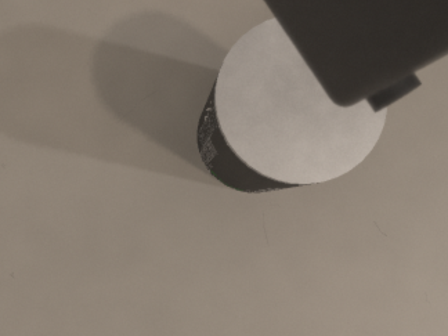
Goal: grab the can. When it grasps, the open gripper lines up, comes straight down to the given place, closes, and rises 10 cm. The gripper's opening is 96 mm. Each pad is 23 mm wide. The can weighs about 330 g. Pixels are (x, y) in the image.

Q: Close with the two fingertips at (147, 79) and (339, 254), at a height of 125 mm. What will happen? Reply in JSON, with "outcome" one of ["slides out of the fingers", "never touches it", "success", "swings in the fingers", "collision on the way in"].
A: {"outcome": "never touches it"}
